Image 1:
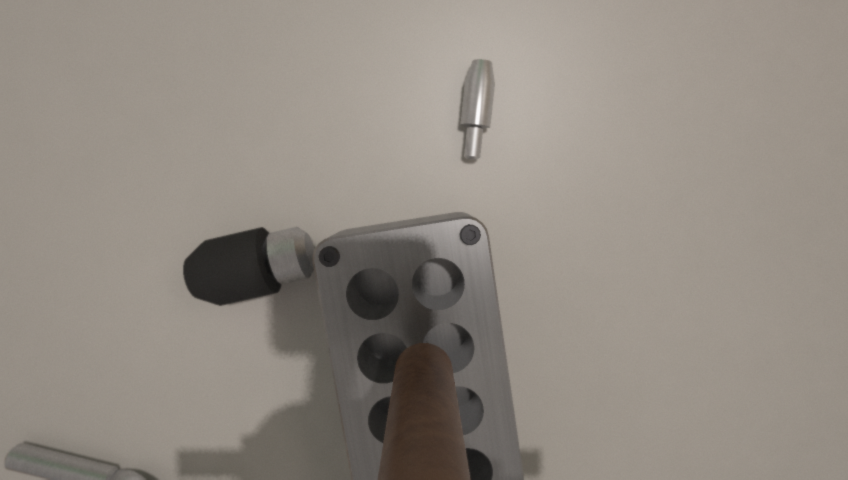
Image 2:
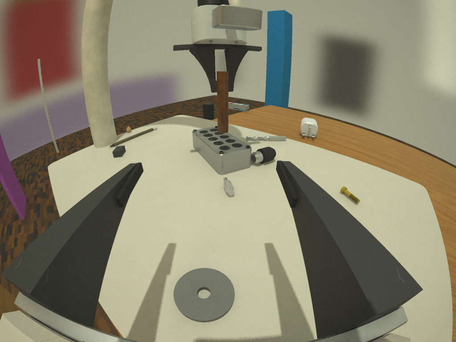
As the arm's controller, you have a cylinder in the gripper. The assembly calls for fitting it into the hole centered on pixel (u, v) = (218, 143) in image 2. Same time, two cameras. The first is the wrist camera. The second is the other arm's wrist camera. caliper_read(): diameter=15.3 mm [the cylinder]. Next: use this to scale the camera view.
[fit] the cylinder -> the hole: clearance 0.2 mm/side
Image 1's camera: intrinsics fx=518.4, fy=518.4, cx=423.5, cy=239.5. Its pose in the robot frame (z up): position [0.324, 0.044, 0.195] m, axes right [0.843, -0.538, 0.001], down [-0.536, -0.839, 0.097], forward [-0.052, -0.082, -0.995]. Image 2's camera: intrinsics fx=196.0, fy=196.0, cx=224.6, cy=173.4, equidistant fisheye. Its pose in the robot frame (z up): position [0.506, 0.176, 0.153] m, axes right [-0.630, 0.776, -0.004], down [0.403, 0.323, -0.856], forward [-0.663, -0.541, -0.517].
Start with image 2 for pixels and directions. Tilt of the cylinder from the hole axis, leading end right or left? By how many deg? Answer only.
0°

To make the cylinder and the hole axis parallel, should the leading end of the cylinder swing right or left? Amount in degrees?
0°

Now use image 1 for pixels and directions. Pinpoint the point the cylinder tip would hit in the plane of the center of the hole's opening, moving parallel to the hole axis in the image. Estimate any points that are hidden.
(423, 350)

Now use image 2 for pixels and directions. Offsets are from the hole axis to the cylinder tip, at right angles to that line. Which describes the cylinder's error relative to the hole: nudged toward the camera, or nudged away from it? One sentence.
It's nudged away from the camera.

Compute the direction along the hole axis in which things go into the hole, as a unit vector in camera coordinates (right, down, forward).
[0.00, 0.86, 0.52]

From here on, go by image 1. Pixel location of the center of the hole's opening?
(448, 348)

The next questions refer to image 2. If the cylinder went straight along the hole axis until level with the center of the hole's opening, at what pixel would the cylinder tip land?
(223, 142)

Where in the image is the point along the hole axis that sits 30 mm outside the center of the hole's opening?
(218, 123)

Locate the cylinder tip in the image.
(223, 131)

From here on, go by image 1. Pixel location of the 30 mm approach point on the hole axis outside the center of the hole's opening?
(454, 386)

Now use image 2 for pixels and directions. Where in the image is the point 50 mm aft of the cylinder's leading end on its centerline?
(222, 97)

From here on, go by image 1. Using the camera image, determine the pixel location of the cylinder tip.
(423, 370)

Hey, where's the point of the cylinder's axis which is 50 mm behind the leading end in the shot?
(423, 473)

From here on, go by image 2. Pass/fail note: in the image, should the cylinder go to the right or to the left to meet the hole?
To the left

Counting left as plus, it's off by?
-6.8 mm
